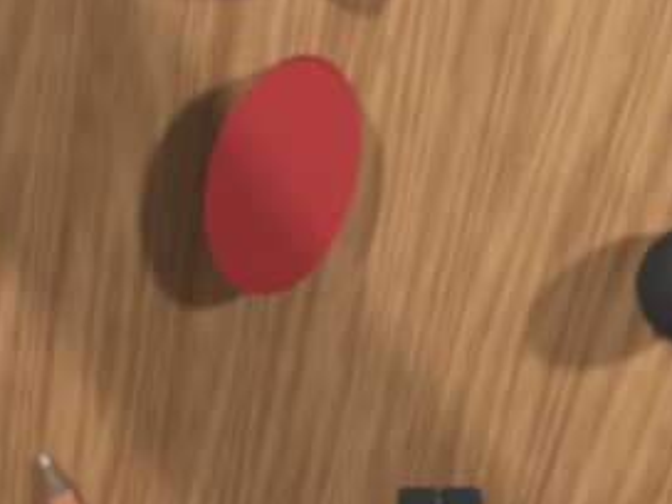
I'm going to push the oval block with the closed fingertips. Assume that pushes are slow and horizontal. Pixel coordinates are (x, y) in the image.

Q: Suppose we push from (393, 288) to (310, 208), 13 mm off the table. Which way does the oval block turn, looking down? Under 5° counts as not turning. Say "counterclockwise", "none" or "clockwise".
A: none
